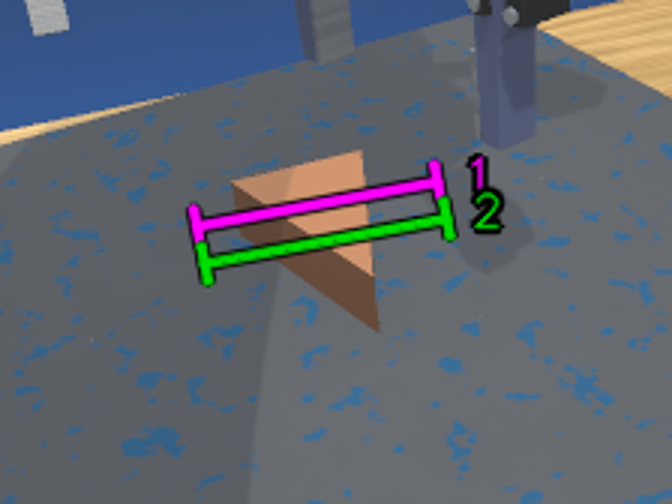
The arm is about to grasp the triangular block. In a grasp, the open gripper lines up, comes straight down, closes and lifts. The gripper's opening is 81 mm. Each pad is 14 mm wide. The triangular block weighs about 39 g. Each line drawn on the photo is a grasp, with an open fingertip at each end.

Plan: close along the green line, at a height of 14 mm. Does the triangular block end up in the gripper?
Yes.
